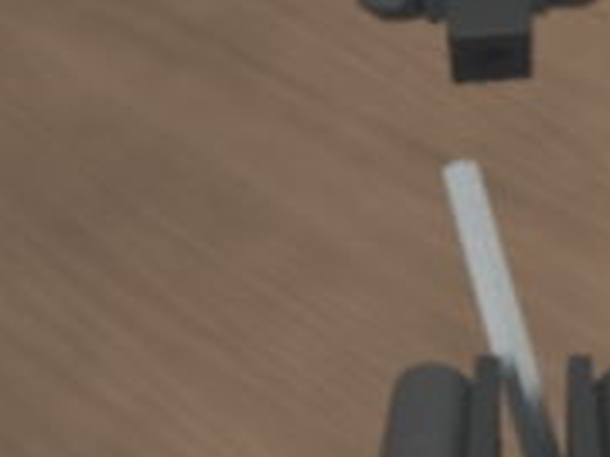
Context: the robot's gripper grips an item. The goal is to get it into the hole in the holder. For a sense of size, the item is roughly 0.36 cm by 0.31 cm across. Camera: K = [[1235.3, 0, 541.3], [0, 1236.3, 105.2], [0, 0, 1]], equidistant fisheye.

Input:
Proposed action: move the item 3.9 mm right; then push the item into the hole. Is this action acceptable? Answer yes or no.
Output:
No. Swing the item's rear end 9.9° left, pivoting on its leading end. Then make that move, and guide it straight in.
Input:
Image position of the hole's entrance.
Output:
[491, 59]
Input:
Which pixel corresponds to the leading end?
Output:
[459, 168]
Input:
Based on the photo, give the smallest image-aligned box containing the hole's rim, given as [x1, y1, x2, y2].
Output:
[472, 46, 511, 71]
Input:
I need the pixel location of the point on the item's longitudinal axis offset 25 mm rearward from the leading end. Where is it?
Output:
[530, 418]
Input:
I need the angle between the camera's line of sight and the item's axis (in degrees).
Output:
60.3°
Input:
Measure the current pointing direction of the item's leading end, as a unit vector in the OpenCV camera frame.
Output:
[-0.27, -0.81, 0.52]
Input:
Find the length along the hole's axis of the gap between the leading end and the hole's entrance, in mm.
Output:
12.0 mm
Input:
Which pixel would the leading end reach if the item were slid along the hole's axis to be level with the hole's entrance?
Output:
[451, 61]
